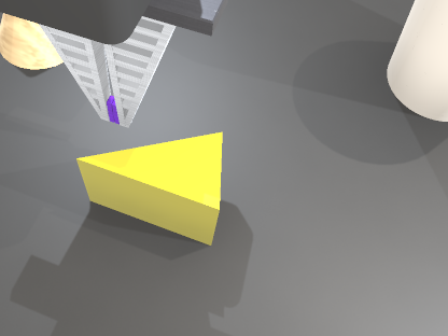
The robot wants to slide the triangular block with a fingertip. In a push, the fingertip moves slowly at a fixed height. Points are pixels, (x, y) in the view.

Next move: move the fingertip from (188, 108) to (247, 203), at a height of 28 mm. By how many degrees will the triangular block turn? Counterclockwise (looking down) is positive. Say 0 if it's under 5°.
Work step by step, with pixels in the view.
In the view, it goes mostly down.
The center of mass is at (171, 188). Projected to the push's height, it's at (172, 180).
The push's line passes right of the center of mass.
Pushing down, right of the center of mass, turns it clockwise.
Answer: -49
